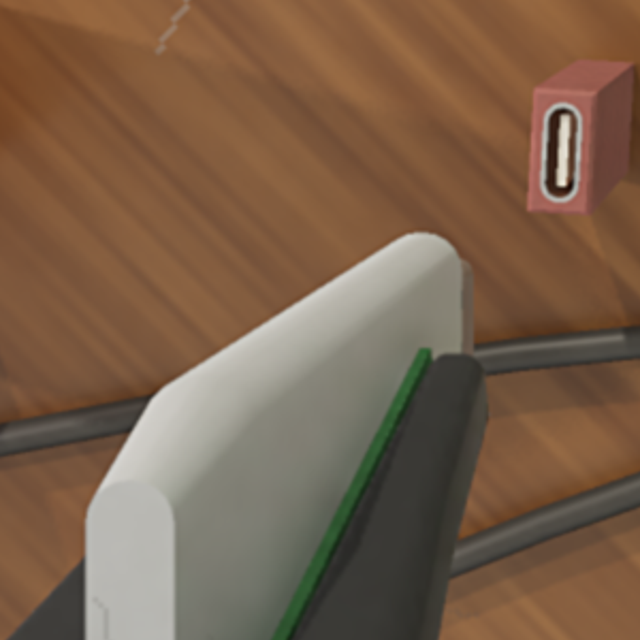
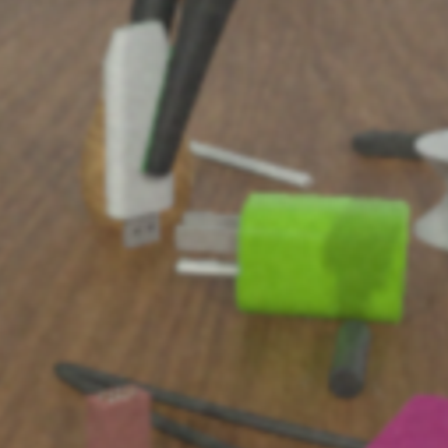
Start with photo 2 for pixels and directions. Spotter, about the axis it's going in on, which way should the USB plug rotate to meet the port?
Clockwise
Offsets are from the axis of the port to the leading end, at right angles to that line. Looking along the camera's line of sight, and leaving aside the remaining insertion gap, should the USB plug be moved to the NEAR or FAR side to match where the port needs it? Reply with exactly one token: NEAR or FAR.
NEAR
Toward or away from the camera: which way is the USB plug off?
Away from the camera
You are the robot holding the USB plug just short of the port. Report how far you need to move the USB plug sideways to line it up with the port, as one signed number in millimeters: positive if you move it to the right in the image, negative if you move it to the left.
-4.4 mm
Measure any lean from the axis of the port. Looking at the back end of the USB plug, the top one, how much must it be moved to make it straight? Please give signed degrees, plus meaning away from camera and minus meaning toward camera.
+2°
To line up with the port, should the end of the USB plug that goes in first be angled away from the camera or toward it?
toward
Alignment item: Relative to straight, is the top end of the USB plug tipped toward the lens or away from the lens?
The top end is tipped 2° toward the lens.
